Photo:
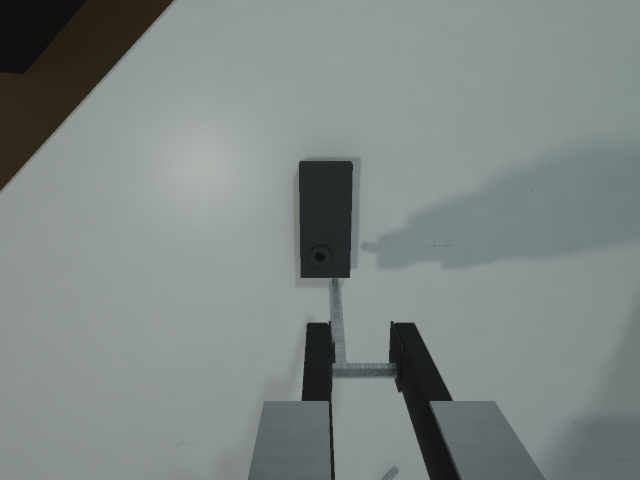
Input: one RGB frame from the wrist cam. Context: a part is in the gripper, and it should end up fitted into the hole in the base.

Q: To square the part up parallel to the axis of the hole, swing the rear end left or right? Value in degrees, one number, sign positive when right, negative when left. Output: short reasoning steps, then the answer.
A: Tip at (334, 282)
50 mm back along its center line: (338, 345)
If it were straight, that would be at (339, 330)
The difference has a component of 2.6 px left
At about 2.32 px/mm, that's 2.6 / 2.32 = 1.1 mm
Its rear end leans asin(1.1 / 50) = 1° that way, so its tip points right
Final answer: 1

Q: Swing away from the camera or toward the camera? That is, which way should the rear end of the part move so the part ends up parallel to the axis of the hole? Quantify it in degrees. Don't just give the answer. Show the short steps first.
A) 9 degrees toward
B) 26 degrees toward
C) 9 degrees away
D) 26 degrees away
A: If it were straight, the part would be seen about 24° from end-on
It's seen about 33° from end-on
Its rear end leans 33 - 24 = 9° away from the camera, so its tip points toward the camera
Final answer: A

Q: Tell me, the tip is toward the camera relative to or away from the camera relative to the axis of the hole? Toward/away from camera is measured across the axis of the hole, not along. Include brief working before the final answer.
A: Tip at (334, 282), hole at (320, 257)
Gap along the axis ≈ 31.3 mm
Pushed straight in, it lands at (332, 261)
Its miss has a component of 5.1 px away from the camera
Scale that way ≈ 1.54 px/mm
Offset = 5.1 / 1.54 = 3.3 mm
Final answer: away

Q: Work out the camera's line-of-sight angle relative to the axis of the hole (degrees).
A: 21 degrees

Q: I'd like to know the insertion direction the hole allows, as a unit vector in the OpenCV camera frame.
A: [-0.01, -0.32, 0.95]

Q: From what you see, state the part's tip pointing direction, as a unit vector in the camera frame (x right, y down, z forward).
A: [0.00, -0.46, 0.89]
